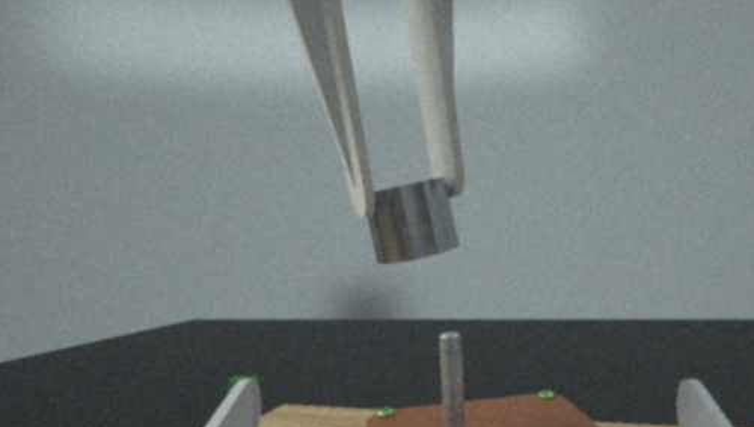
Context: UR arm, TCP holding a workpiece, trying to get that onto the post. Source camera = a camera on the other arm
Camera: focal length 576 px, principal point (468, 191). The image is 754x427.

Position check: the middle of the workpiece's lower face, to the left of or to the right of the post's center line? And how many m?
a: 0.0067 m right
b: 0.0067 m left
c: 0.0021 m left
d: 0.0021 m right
b

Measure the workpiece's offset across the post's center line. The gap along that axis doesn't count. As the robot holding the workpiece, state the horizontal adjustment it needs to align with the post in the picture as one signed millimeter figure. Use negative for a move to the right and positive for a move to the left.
-6.7 mm

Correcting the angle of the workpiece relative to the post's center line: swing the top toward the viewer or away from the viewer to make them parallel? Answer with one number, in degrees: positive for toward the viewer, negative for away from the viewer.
-4

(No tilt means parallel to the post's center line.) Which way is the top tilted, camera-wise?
Toward the camera.

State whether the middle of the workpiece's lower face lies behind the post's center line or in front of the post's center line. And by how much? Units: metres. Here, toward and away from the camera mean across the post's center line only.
Behind, 0.0040 m

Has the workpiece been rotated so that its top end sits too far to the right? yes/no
no

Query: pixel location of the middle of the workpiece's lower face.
(419, 254)

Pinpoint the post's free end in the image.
(449, 333)

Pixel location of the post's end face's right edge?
(458, 333)

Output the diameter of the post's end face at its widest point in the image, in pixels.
17 px

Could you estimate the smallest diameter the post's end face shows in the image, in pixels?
3 px

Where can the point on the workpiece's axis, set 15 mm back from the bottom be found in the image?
(406, 197)

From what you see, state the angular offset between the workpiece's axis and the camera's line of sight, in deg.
84°

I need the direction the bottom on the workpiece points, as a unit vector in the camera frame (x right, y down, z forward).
[0.22, 0.98, 0.02]

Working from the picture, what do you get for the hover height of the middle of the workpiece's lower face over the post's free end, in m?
0.0201 m

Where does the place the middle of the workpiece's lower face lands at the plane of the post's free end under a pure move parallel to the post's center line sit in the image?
(423, 332)

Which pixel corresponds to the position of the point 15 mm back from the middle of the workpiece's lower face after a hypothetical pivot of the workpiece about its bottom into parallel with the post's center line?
(416, 196)

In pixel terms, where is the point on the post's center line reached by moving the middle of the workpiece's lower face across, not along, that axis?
(445, 253)
